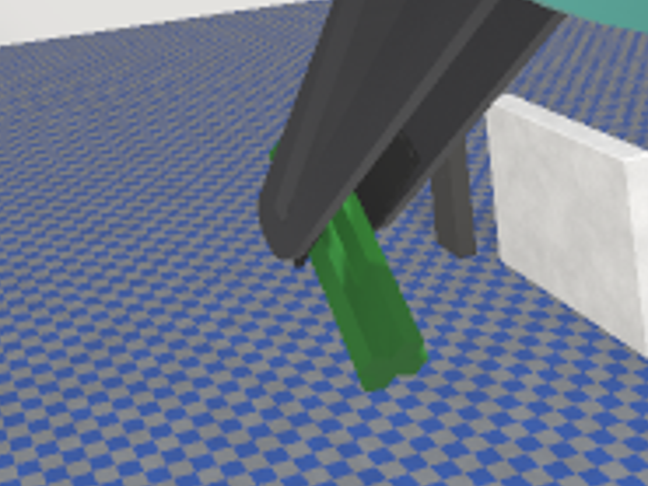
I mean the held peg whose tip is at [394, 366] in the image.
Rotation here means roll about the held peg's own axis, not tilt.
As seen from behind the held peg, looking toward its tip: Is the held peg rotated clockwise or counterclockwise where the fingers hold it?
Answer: Counterclockwise
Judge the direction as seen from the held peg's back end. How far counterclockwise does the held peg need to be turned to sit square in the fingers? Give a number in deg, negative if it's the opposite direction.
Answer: -16
